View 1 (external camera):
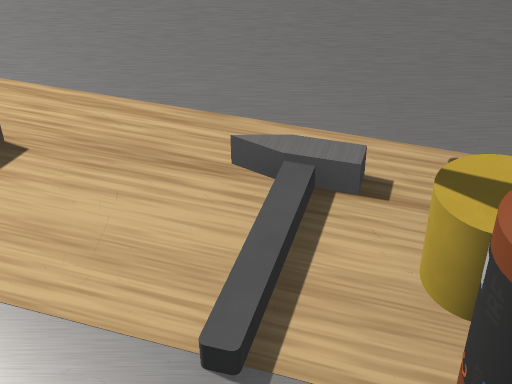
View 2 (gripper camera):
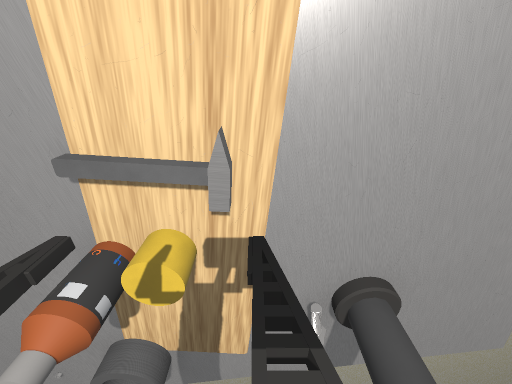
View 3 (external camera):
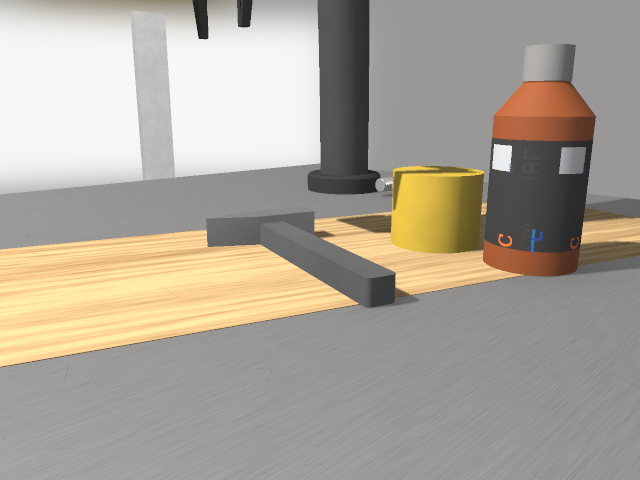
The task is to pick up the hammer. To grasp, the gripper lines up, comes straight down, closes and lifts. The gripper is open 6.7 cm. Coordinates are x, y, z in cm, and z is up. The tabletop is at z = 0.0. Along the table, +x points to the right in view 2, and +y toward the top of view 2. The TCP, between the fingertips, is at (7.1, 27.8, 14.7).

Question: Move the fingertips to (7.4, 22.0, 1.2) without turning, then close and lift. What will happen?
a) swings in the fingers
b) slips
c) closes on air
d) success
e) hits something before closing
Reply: d

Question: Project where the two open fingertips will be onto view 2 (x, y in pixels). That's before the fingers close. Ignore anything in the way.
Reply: (191, 201) and (255, 201)

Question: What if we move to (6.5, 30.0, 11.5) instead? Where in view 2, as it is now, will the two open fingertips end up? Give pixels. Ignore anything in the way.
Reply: (94, 160) and (238, 160)

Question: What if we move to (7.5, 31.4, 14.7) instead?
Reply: (44, 150) and (260, 151)

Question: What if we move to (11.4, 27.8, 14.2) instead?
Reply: (190, 233) and (355, 234)

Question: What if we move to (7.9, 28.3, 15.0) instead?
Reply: (86, 235) and (270, 236)

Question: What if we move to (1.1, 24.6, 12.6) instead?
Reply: (11, 264) and (138, 264)

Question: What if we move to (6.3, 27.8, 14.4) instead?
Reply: (61, 236) and (230, 236)

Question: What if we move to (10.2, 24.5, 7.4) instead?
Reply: (203, 212) and (293, 213)
